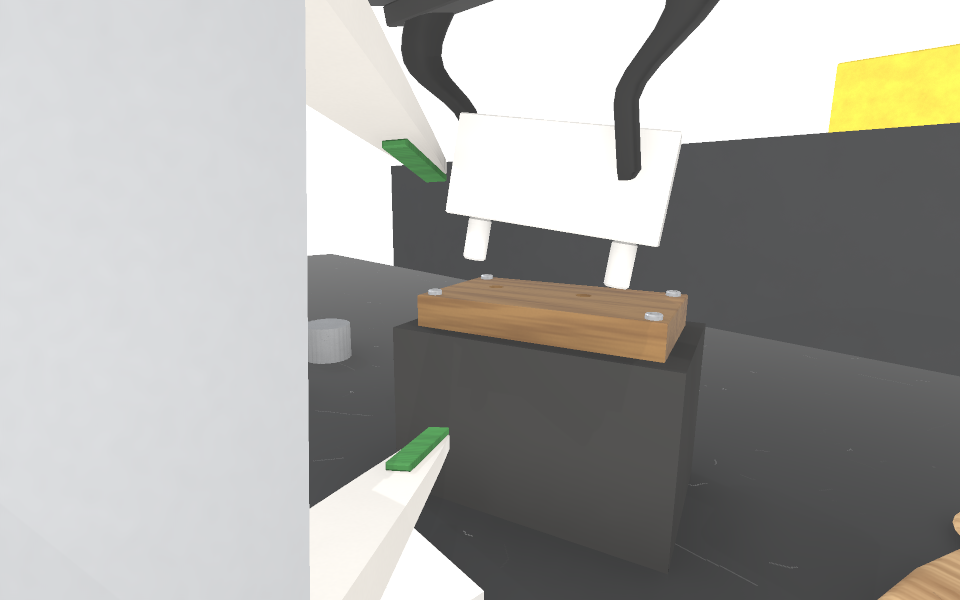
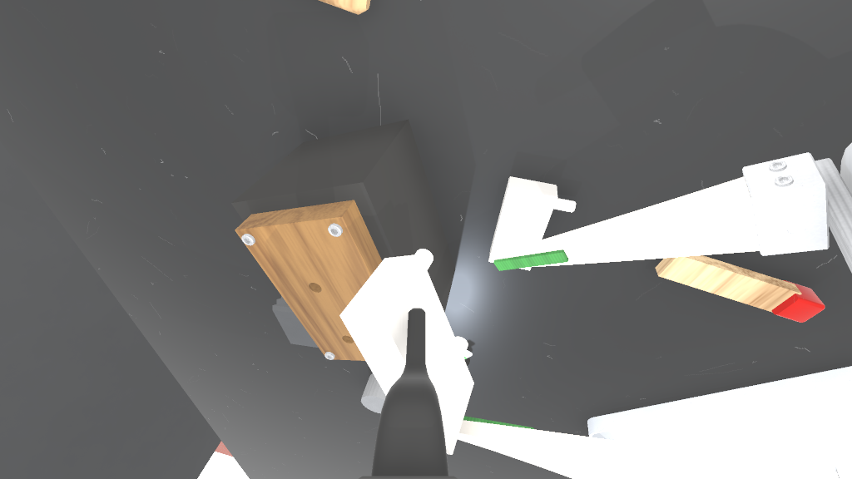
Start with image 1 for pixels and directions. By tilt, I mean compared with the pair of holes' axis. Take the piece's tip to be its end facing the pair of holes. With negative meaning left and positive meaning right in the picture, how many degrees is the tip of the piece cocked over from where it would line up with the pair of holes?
-8°
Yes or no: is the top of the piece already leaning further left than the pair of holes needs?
no
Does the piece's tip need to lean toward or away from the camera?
It needs to lean away from the camera.
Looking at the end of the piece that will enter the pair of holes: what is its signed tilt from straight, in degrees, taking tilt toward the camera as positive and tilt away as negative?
3°
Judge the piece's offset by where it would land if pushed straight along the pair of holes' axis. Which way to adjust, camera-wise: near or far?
Far.
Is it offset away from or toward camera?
Toward
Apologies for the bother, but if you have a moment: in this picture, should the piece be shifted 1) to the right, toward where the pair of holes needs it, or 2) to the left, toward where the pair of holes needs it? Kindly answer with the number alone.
2
